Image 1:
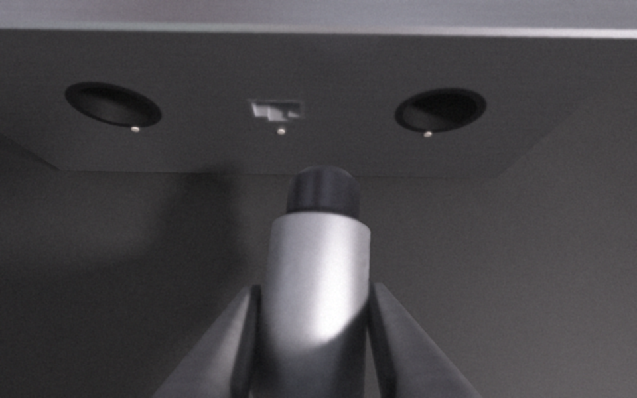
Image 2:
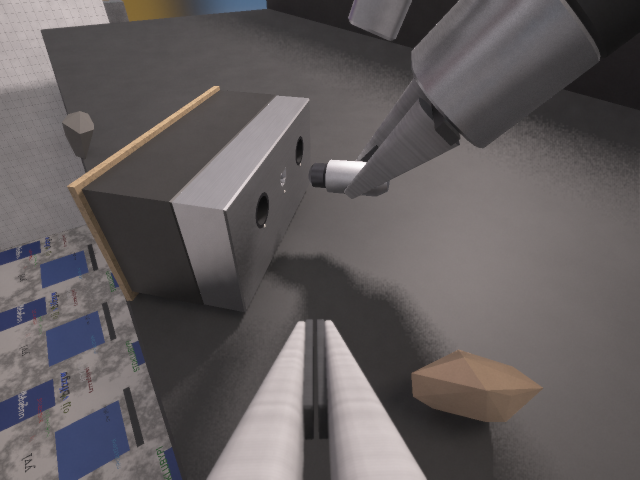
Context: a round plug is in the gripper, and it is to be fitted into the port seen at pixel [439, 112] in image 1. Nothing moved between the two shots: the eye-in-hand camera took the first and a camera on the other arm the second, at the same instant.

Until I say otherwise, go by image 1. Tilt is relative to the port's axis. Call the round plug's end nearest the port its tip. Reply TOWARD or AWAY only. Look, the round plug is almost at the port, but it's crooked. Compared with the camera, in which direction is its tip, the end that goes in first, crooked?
AWAY
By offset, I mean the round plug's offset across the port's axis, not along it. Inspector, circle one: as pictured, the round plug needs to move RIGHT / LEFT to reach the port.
Right
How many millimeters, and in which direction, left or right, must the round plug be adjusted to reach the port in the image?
28.7 mm, right
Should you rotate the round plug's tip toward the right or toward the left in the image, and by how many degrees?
Toward the left, 3°
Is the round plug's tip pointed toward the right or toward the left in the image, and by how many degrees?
Toward the right, 3°
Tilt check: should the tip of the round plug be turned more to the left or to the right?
left
